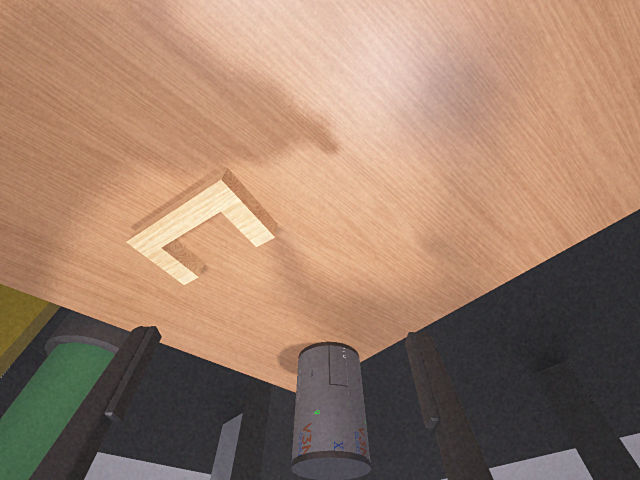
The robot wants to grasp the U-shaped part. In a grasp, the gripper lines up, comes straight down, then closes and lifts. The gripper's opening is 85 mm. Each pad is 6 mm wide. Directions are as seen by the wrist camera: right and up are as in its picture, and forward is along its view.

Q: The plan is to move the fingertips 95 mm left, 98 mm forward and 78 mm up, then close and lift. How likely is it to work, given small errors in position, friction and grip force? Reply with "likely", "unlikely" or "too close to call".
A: unlikely

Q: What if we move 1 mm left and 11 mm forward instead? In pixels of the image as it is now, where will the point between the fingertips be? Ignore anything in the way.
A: (285, 324)

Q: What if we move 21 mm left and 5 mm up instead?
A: (222, 319)

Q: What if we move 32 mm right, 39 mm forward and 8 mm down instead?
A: (360, 324)

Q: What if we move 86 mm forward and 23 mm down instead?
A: (300, 326)

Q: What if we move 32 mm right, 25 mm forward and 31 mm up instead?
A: (365, 242)

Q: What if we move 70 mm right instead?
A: (486, 333)

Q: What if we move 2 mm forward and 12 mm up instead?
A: (284, 297)

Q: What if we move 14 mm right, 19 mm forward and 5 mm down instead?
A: (323, 331)
